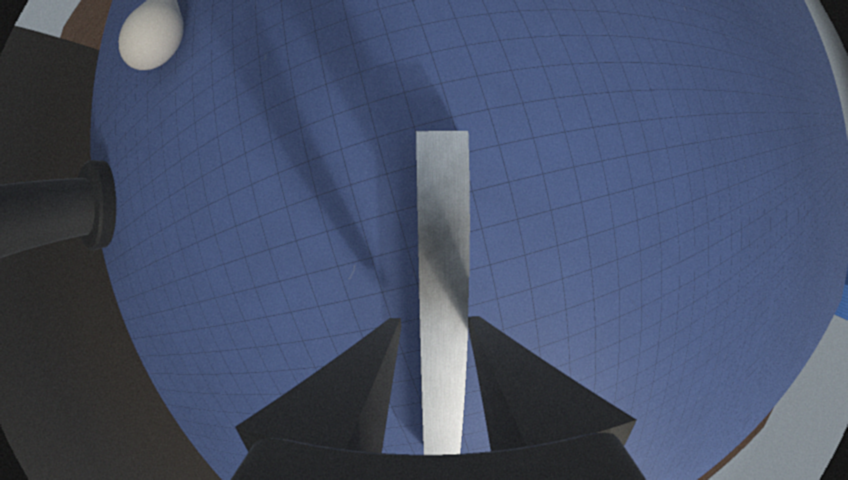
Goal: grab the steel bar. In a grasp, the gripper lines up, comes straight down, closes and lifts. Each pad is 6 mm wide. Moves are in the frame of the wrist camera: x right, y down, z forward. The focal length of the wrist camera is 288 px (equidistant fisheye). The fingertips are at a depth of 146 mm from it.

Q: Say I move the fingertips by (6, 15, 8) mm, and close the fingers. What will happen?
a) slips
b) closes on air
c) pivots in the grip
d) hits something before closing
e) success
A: e
